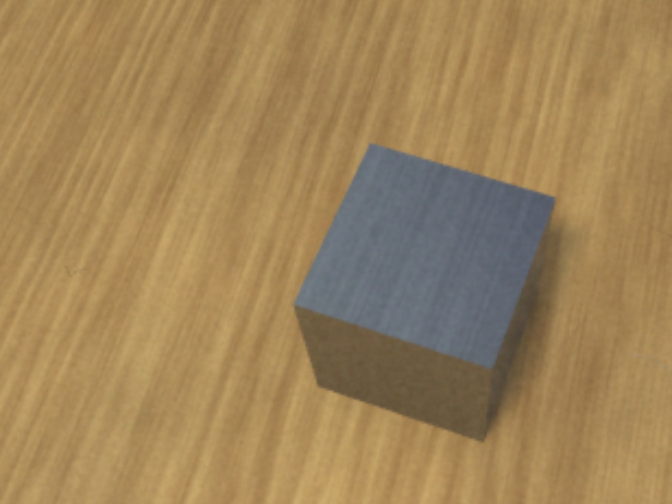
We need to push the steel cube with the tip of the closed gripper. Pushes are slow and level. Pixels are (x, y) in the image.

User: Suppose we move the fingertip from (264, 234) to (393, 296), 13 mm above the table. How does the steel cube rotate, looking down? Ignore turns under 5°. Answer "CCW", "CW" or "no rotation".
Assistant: no rotation
